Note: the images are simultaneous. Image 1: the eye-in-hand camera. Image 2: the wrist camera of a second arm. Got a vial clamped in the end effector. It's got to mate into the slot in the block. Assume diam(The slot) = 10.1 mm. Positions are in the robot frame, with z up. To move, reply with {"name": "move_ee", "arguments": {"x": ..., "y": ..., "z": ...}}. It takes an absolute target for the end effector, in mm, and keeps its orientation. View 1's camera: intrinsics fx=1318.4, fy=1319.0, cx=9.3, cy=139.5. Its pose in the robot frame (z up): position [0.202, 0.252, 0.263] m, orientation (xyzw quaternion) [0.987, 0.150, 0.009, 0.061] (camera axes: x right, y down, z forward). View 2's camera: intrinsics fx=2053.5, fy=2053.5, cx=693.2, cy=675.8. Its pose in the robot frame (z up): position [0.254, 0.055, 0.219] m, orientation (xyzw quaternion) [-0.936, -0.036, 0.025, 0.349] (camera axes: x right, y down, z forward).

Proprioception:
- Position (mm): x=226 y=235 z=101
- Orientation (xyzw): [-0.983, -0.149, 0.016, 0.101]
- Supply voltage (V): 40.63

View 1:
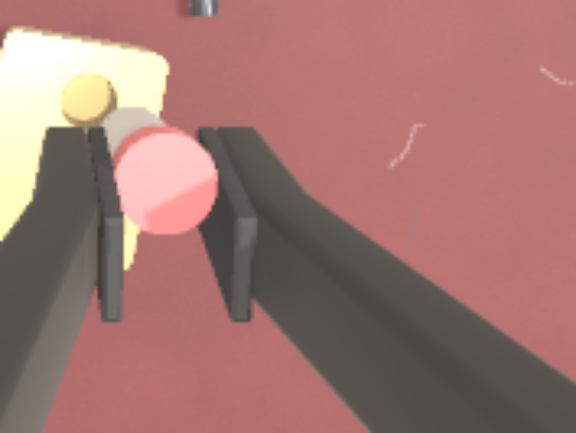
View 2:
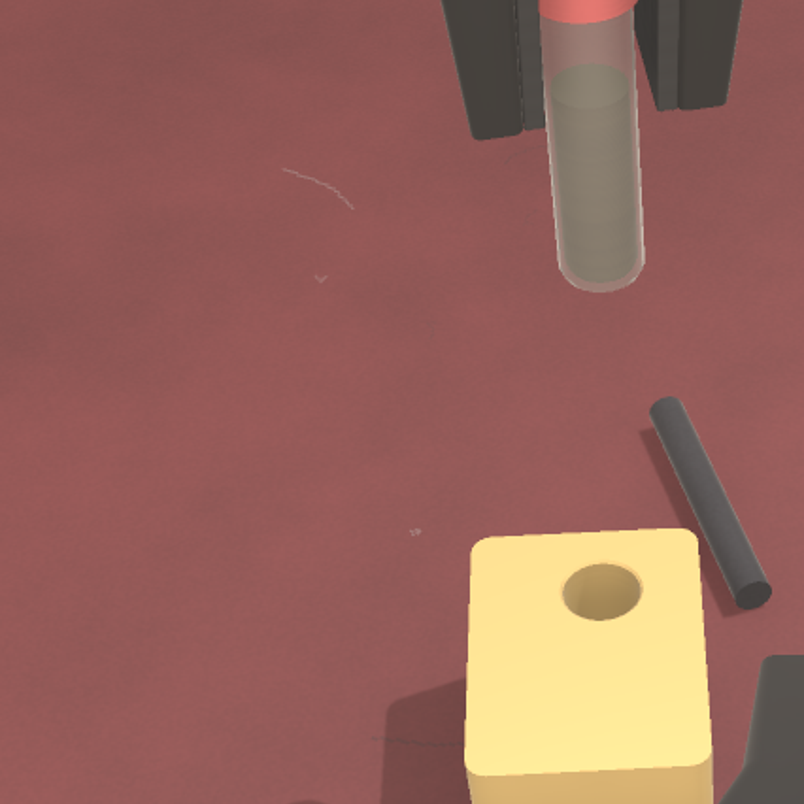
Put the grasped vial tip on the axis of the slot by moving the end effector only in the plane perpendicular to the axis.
{"name": "move_ee", "arguments": {"x": 223, "y": 234, "z": 101}}
